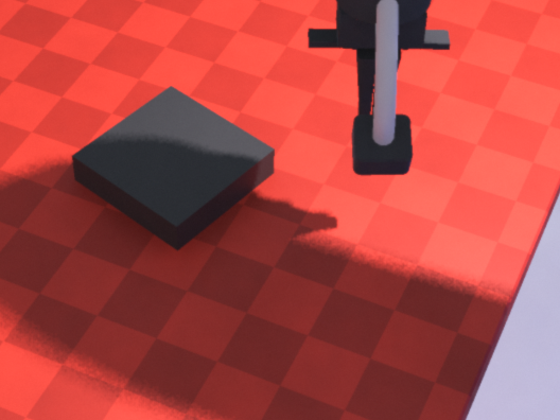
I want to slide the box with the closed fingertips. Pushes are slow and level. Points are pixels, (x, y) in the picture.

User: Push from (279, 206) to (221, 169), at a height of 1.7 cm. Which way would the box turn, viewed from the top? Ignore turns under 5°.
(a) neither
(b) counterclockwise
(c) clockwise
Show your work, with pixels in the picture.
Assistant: In the picture, it goes mostly left.
The center of mass is at (174, 164).
The push's line passes above the center of mass.
Pushing left, above the center of mass, turns it counterclockwise.
Answer: b
